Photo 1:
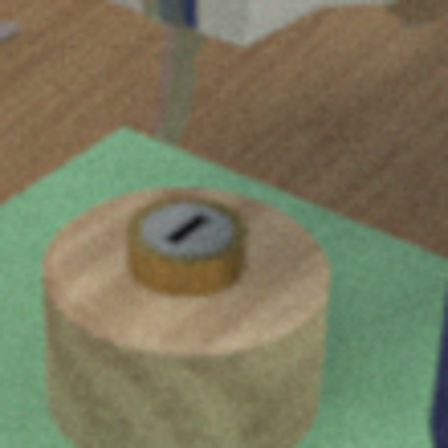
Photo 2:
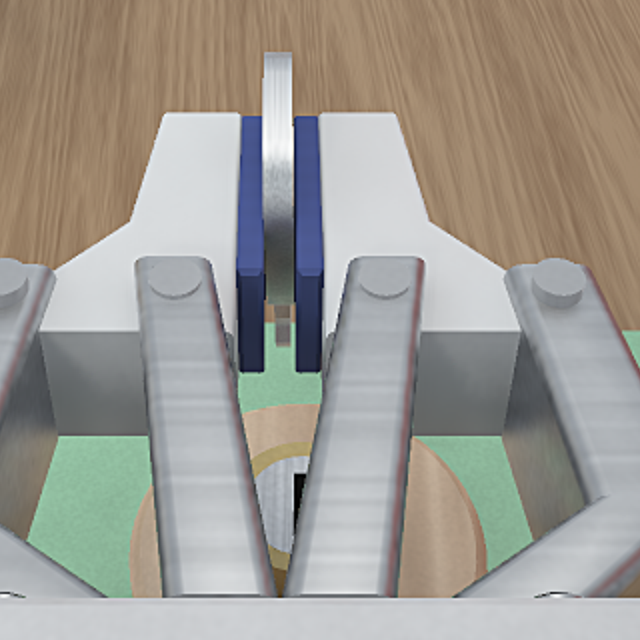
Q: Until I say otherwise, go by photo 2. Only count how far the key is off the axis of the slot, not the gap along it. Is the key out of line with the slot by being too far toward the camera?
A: No
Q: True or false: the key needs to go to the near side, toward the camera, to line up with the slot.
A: True
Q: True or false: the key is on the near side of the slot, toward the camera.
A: False
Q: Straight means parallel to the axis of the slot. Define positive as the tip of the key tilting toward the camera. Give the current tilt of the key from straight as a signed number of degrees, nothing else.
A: -10
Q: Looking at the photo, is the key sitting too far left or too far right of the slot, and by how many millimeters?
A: Too far left, 2.7 mm
